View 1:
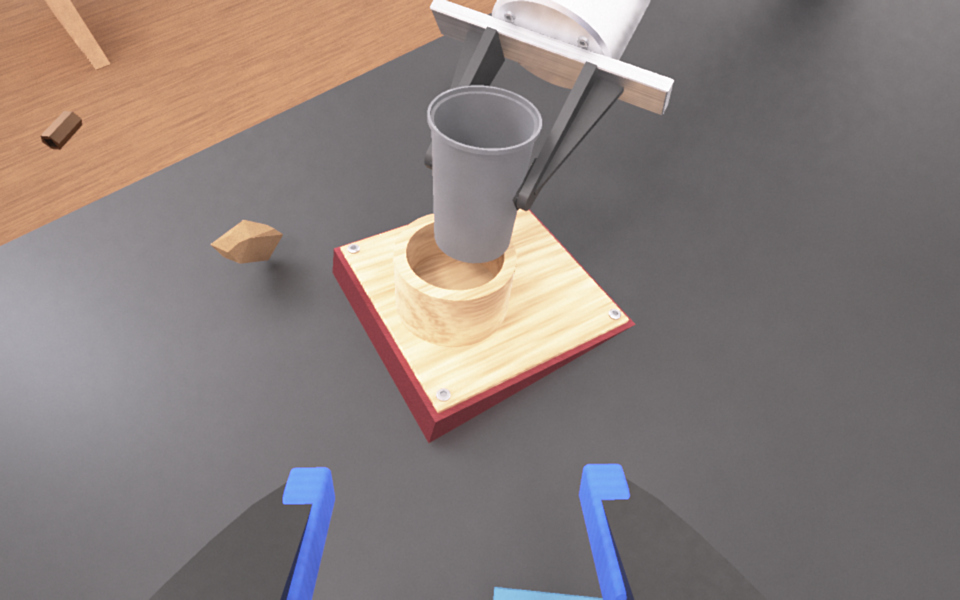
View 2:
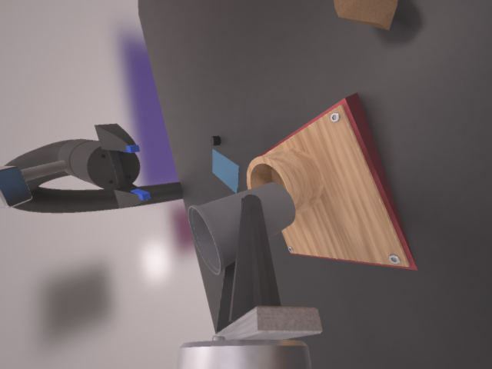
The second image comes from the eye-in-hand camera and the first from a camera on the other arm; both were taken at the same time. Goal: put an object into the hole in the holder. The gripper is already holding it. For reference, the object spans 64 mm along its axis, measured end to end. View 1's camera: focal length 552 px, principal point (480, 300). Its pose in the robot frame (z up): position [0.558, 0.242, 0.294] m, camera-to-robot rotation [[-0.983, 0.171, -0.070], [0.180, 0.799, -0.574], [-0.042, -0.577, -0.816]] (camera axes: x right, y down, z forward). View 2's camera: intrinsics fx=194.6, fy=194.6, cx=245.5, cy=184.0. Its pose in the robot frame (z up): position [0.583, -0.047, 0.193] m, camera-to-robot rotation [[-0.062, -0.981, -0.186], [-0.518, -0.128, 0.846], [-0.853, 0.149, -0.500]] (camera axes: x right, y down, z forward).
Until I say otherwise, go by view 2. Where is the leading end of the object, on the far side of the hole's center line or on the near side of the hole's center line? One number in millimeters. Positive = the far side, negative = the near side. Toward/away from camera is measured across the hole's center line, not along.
-5.4

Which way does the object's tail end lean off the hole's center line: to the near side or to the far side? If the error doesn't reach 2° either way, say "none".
none

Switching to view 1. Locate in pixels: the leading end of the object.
(472, 235)

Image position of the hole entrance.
(455, 252)

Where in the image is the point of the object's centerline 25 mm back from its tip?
(476, 194)

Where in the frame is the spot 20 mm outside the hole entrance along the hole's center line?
(458, 220)

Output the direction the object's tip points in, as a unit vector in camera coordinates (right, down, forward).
[-0.09, 0.64, 0.77]

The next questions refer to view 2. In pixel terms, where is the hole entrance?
(267, 190)

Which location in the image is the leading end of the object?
(277, 204)

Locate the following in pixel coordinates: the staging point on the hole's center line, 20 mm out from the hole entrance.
(247, 198)

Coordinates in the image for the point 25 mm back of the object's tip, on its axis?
(252, 216)

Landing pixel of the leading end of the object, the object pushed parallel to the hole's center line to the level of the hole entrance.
(277, 204)

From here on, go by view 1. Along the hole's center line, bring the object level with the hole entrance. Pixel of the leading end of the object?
(472, 235)
